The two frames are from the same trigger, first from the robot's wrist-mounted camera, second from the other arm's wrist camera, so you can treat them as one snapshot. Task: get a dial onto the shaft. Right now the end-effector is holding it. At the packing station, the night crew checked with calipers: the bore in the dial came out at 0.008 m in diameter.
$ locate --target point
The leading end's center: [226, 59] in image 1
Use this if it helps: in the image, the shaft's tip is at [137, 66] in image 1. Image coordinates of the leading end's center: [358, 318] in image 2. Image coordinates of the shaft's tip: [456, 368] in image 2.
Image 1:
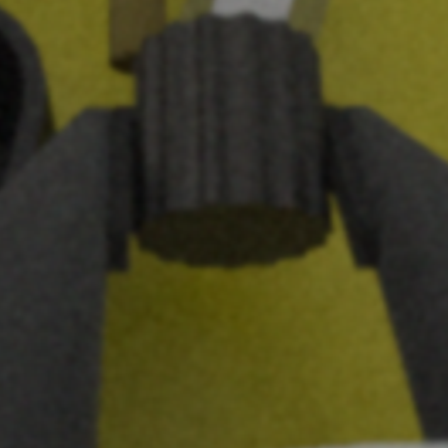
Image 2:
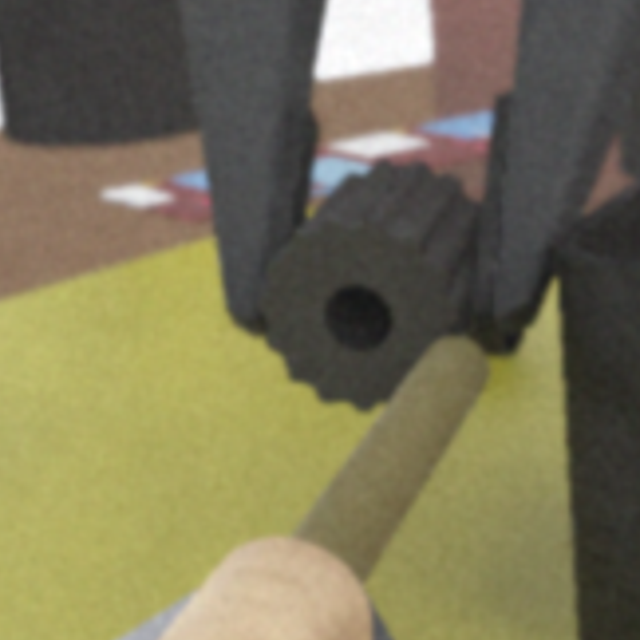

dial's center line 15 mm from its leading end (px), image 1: [230, 168]
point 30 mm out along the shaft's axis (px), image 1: [136, 290]
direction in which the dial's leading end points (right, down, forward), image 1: [0.00, -0.83, 0.55]
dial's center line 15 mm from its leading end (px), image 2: [388, 273]
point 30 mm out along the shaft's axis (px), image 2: [506, 295]
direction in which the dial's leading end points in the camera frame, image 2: [-0.21, 0.43, -0.88]
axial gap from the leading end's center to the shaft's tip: 1.6 mm
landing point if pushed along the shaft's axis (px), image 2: [354, 322]
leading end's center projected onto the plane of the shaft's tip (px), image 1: [226, 48]

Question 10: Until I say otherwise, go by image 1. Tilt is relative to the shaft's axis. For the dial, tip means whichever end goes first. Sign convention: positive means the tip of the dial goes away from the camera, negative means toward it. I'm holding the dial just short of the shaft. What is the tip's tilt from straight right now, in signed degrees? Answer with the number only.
4

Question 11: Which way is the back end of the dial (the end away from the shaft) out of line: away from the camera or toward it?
Toward it

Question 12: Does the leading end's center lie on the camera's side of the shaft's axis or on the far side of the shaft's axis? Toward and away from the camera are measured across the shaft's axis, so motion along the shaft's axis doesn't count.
camera's side
